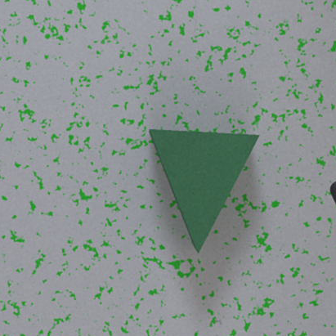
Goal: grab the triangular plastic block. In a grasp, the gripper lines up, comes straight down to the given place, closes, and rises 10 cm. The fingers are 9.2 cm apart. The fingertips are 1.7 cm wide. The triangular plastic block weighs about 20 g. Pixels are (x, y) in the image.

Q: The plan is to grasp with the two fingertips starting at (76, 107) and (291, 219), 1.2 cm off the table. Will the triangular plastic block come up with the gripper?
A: Yes
